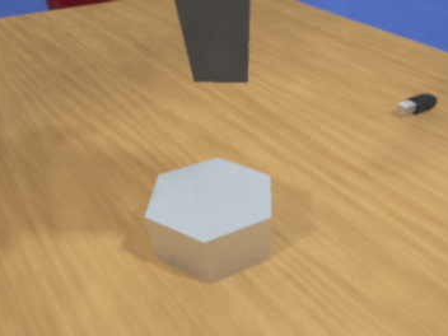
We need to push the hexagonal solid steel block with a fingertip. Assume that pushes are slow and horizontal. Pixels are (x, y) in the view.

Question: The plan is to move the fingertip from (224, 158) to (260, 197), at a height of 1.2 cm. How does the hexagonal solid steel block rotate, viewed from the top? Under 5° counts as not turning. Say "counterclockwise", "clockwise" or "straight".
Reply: clockwise
